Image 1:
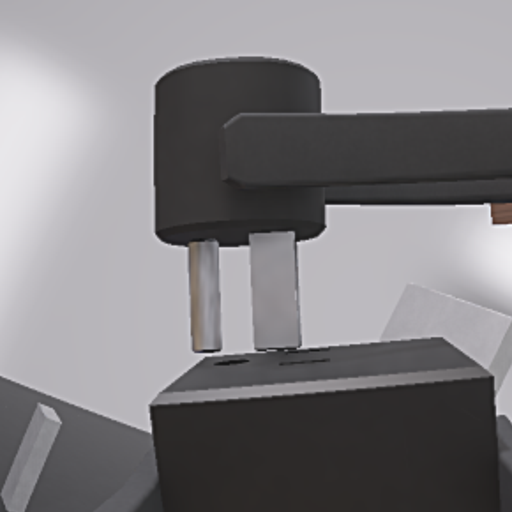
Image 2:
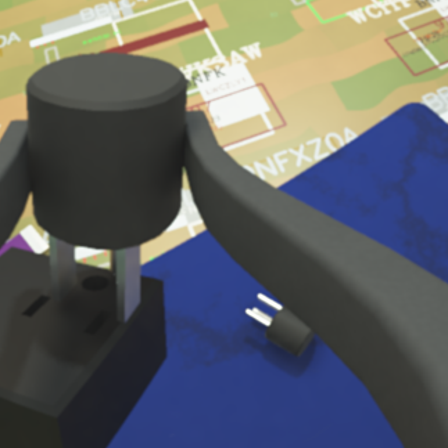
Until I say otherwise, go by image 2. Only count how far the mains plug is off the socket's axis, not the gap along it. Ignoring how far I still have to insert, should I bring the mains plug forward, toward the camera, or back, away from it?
I should bring it forward.
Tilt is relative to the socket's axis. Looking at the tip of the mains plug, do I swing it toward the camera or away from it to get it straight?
Toward
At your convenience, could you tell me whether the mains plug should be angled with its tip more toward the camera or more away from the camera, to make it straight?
Toward
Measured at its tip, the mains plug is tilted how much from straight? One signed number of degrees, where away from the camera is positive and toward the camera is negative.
+5°
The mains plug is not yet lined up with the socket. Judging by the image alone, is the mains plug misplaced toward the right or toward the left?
Toward the right
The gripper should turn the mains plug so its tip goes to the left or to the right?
So the tip goes to the right.
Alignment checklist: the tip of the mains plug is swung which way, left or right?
left
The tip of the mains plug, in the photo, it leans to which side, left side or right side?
left
